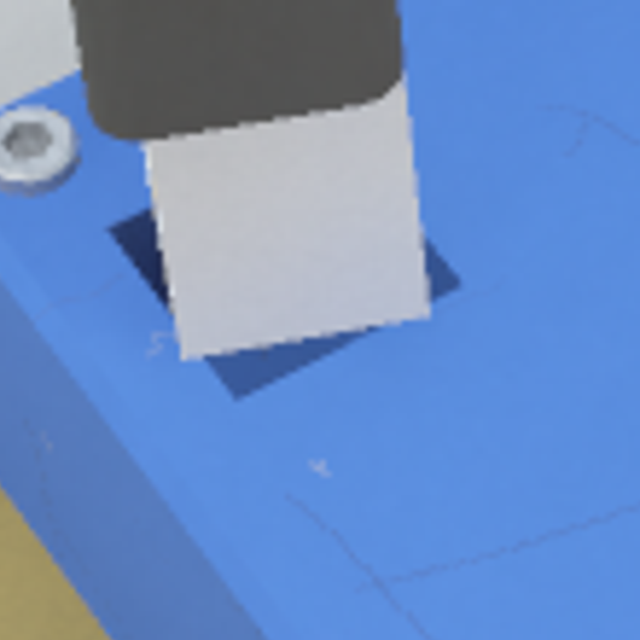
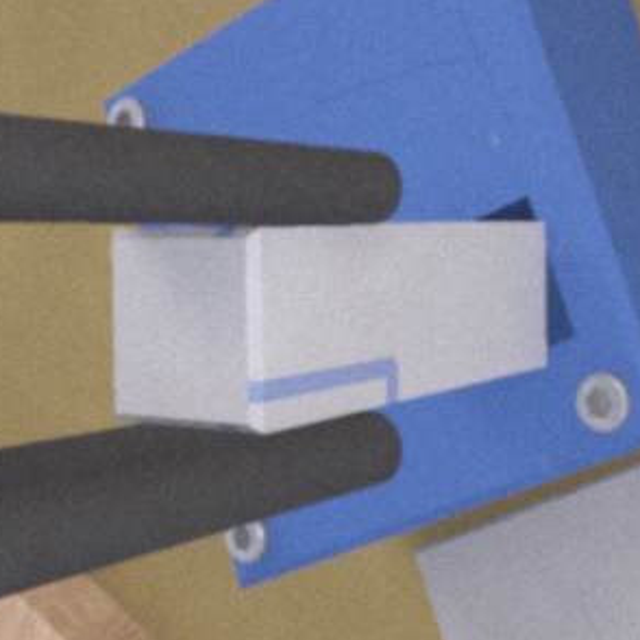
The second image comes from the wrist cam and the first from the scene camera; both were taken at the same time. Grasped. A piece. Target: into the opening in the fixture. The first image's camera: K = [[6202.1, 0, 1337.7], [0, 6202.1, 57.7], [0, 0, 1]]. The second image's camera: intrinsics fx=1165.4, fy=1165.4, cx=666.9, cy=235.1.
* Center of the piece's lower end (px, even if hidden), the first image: (288, 251)
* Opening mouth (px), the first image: (284, 257)
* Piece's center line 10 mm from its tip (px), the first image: (274, 143)
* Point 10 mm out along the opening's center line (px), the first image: (272, 151)
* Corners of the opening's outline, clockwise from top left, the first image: (106, 229), (331, 118), (464, 285), (236, 401)
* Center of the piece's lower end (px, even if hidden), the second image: (488, 292)
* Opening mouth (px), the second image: (492, 291)
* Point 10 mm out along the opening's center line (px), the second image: (434, 295)
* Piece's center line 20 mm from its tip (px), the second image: (362, 306)
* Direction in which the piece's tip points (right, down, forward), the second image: [0.41, -0.02, 0.91]
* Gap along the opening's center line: 0 mm
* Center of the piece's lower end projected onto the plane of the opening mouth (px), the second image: (490, 291)
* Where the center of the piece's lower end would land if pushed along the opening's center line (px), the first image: (289, 255)
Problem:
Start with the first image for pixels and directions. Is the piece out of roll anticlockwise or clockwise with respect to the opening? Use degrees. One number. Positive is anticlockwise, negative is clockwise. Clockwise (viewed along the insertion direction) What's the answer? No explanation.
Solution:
-22
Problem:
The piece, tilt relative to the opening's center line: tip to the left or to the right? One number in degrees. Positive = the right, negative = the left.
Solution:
1
